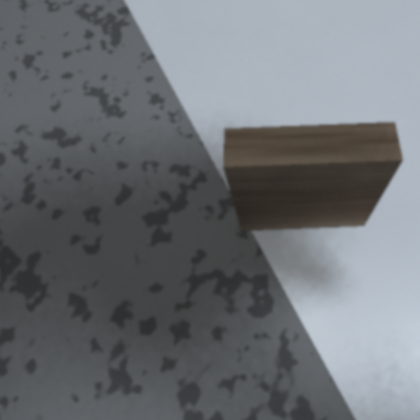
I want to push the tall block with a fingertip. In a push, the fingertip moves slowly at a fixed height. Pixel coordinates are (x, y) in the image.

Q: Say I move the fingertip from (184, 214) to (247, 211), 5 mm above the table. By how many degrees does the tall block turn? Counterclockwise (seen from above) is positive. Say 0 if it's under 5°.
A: 0
